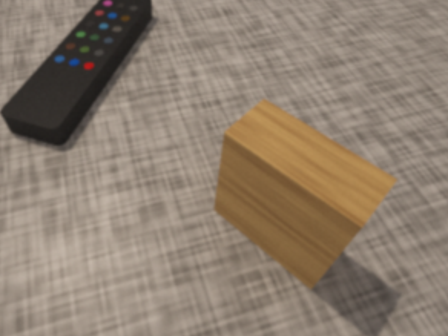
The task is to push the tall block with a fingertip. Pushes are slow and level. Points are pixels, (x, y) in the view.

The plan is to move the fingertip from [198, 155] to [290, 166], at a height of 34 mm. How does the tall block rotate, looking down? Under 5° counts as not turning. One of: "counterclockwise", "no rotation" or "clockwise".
clockwise
